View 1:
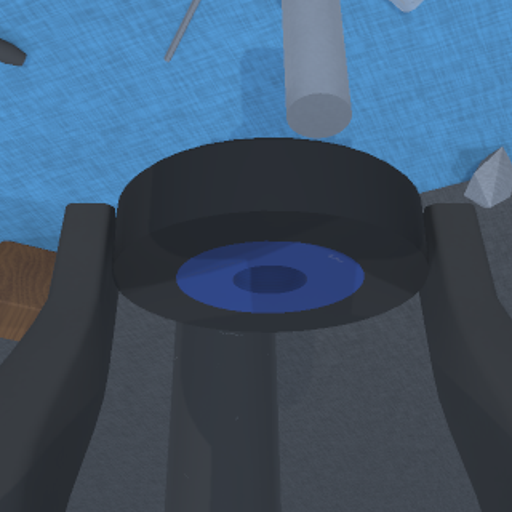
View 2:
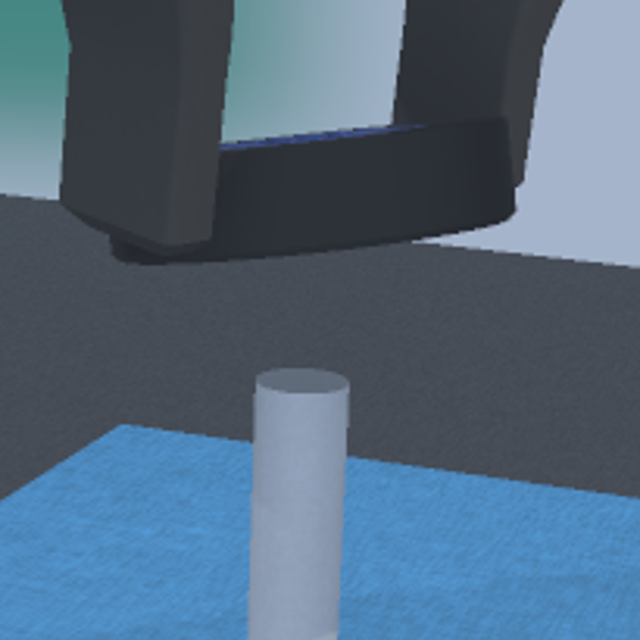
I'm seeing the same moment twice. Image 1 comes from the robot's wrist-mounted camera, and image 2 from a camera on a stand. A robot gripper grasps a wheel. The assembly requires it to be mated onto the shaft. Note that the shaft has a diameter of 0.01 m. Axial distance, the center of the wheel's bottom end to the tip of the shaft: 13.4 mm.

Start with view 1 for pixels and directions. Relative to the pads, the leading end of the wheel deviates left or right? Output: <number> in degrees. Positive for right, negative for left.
0
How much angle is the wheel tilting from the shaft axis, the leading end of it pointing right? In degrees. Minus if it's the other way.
+1
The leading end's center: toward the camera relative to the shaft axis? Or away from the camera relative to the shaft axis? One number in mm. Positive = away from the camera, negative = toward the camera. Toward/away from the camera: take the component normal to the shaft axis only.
+6
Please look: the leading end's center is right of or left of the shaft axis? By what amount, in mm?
left, 8 mm
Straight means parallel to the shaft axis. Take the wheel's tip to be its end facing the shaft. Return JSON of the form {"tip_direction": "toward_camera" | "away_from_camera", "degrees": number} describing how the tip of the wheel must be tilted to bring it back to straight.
{"tip_direction": "away_from_camera", "degrees": 12}
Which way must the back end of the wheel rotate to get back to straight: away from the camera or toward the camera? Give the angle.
Toward the camera, 12°
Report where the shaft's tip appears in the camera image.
(319,116)
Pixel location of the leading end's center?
(268,210)
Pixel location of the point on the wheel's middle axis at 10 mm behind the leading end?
(269,274)
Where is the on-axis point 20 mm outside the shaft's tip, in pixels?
(326,221)
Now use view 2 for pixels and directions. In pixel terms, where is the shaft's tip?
(302,380)
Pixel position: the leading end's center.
(315,238)
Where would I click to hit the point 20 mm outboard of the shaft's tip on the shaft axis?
(309,195)
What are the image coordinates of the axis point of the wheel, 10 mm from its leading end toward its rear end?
(304,146)
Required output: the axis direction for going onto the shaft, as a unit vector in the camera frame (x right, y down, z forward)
[-0.05, 0.95, 0.29]
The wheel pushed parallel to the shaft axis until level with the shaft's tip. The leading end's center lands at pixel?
(310,356)
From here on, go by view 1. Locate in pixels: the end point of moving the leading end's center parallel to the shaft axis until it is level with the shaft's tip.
(267,142)
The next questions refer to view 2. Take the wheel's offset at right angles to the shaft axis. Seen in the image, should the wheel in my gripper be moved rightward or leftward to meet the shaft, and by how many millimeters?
Leftward, 1 mm
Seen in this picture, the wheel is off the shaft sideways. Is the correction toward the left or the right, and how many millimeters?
Toward the left, 1 mm
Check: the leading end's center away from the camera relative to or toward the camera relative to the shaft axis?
away
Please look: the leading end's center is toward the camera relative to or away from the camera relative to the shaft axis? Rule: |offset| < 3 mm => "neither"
away
